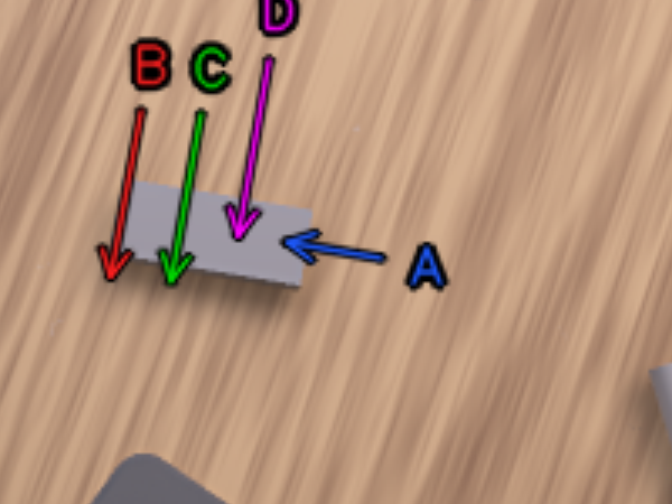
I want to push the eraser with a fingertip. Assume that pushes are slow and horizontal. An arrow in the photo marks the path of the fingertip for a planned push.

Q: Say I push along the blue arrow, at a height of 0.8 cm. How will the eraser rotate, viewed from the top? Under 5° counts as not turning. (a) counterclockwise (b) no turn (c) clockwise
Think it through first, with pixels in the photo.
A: The push goes from (381, 258) to (287, 242).
In the photo, it goes mostly left.
The center of mass is at (211, 234).
The push's line passes through the center of mass.
Pushing left, through the center of mass, slides it with almost no turn.
Answer: b
